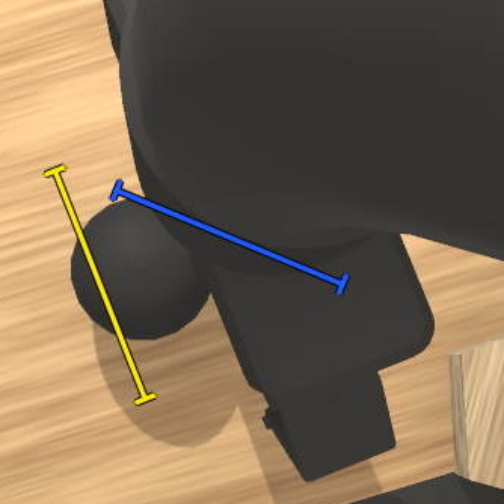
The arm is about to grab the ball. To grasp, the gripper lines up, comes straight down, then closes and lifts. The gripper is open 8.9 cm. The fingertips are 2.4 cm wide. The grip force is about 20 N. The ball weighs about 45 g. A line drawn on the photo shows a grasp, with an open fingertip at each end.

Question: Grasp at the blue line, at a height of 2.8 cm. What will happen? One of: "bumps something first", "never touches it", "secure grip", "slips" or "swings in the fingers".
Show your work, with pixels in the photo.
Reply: Open fingertips: (116, 190) and (342, 284)
Way in: a finger hits the ball at (101, 216).
Answer: bumps something first
